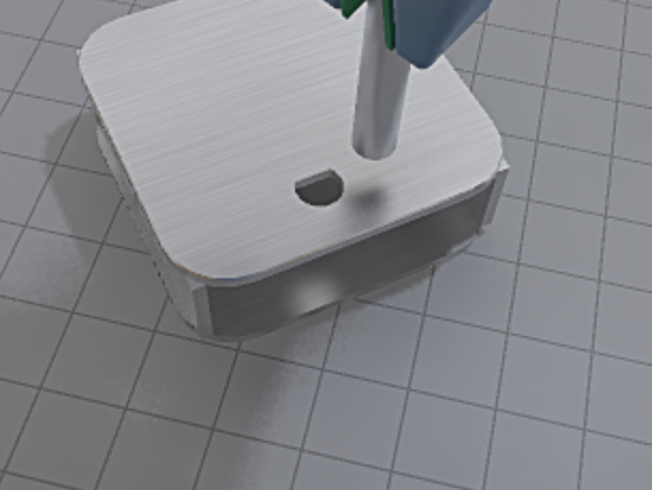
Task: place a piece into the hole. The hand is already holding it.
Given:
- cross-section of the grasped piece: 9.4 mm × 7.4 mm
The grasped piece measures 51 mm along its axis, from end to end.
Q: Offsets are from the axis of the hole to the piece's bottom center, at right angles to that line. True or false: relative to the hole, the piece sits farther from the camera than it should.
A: True

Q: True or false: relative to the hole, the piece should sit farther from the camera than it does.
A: False

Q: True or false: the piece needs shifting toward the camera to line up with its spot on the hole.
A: True

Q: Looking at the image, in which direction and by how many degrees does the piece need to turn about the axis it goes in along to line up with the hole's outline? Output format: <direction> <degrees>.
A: counterclockwise 9

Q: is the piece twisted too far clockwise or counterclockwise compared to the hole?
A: clockwise

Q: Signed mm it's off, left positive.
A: -10.6 mm
